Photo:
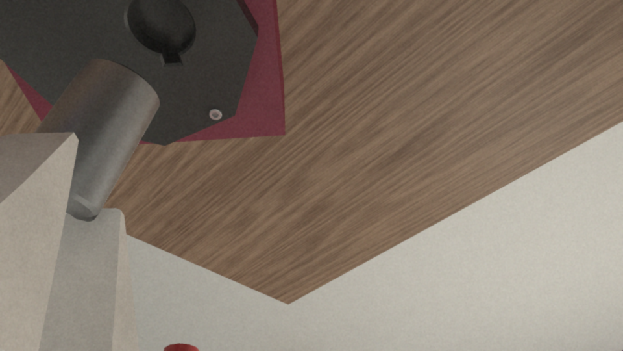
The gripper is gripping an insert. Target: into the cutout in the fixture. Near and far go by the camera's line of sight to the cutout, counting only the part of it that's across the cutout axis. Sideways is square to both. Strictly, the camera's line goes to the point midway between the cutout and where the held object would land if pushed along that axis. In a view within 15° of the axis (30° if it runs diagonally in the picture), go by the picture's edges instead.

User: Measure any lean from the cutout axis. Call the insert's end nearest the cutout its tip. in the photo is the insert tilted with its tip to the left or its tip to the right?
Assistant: right

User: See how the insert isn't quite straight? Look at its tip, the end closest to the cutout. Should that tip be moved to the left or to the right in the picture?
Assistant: Left

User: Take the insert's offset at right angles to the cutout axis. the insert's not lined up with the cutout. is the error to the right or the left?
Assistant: to the left

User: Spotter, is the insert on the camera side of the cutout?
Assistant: No

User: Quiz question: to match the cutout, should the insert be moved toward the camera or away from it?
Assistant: Toward it

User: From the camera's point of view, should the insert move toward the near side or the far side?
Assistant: Toward the near side.

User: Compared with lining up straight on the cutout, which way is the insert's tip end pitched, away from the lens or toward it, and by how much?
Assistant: Toward the lens, 24.5°

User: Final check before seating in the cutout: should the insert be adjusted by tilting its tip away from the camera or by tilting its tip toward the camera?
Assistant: It should be adjusted by tilting its tip 24.5° away from the camera.
